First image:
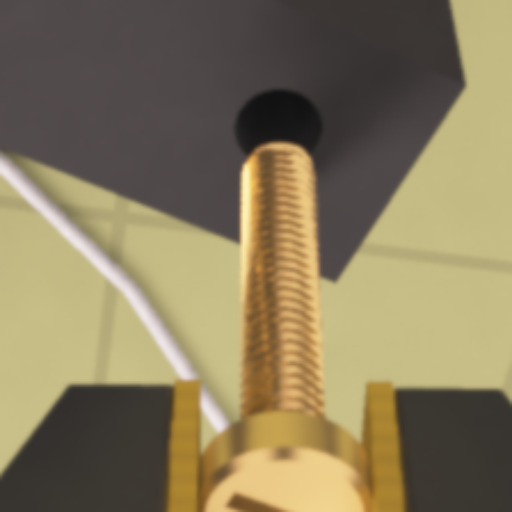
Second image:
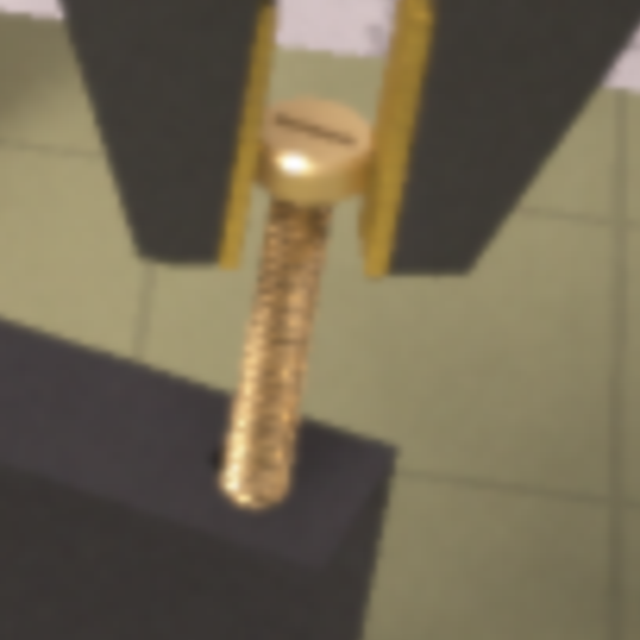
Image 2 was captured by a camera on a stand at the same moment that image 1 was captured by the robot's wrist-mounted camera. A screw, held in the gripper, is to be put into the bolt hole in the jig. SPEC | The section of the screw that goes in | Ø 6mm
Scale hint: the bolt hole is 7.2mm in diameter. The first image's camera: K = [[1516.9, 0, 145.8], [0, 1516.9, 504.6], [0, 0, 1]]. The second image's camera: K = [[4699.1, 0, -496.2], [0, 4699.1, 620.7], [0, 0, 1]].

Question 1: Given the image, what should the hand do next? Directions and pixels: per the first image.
Shift the screw 4 mm toward the viewer. Then guide it straight in.
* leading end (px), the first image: (278, 171)
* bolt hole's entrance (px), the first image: (278, 128)
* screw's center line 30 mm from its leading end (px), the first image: (282, 407)
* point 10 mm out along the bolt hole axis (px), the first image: (279, 196)
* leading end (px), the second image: (253, 488)
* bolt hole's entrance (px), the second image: (248, 464)
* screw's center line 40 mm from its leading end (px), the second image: (312, 139)
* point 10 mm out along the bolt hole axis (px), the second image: (262, 380)
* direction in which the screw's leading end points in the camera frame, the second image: [-0.03, 0.76, 0.65]
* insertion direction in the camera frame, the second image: [-0.03, 0.76, 0.65]
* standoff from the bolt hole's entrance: 0 mm
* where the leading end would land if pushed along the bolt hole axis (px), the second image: (253, 489)
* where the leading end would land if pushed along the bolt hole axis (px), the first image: (278, 170)
